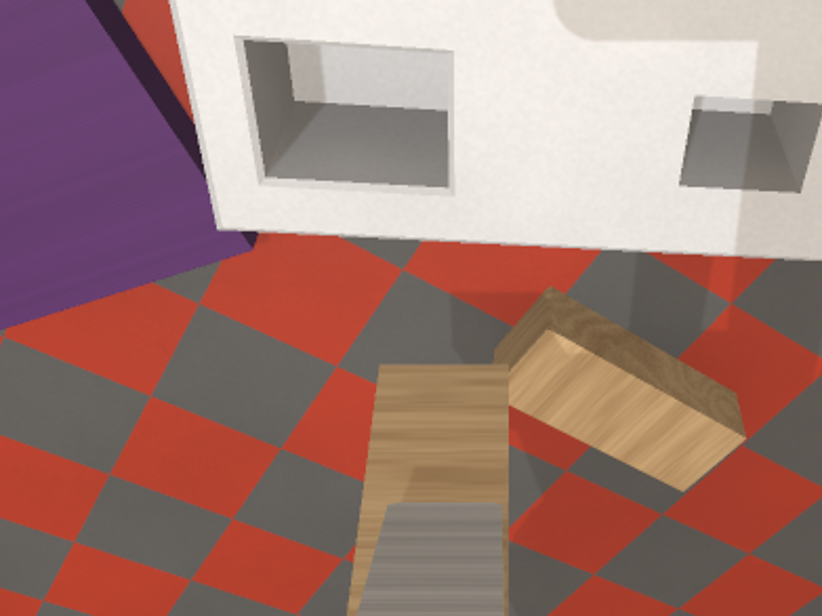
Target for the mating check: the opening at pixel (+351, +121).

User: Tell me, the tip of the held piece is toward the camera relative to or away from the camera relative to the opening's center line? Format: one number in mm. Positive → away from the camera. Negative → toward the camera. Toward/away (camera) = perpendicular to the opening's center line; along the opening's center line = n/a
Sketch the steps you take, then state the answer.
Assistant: Leading end at [447, 392], opening at [351, 121]
Gap along the axis ≈ 1.9 mm
Pushed straight in, it lands at [447, 383]
Its miss has a component of 236.5 px away from the camera
Scale that way ≈ 6.3 px/mm
Offset = 236.5 / 6.3 = 37.5 mm
Answer: 37.5

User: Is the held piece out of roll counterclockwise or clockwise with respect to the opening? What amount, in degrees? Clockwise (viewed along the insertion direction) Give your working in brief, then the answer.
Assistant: Across its leading end, its midline runs from [389, 392] to [504, 392]
Matched to the opening, that would run from [389, 390] to [504, 393]
So it's rolled about 2° counterclockwise
Answer: counterclockwise, 2°

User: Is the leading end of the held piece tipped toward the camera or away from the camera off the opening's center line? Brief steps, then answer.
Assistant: If it were straight, the held piece would be seen about 42° from end-on
It's seen about 46° from end-on
Its rear end leans 46 - 42 = 4° away from the camera, so its leading end points toward the camera
Answer: toward

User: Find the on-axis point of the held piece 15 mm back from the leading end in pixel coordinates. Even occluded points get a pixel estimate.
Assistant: [442, 472]

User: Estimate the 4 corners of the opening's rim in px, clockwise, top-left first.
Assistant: [241, 42], [446, 56], [448, 191], [264, 180]

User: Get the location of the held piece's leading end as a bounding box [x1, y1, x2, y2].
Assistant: [385, 364, 504, 418]

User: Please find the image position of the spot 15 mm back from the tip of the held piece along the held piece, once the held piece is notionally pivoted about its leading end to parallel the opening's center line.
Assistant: [440, 467]
